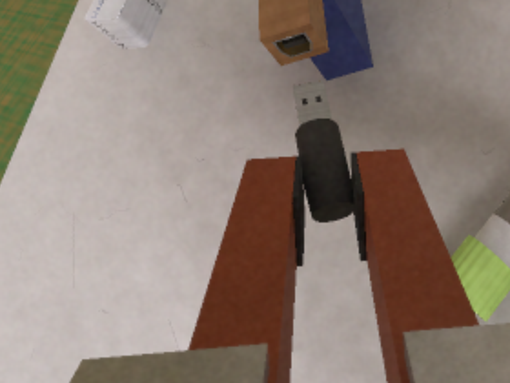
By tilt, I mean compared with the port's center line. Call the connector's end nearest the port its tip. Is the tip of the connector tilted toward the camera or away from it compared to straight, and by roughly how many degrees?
Away from the camera, 2°

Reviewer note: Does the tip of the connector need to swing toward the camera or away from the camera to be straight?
The tip needs to swing 2° toward the camera.

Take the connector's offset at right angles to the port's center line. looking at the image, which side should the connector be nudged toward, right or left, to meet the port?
left

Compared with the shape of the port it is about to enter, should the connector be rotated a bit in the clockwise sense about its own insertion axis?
No

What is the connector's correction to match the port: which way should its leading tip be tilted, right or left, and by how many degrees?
Right, 5 degrees

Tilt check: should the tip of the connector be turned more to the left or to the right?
right

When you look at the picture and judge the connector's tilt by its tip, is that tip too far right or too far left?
The tip is too far left.
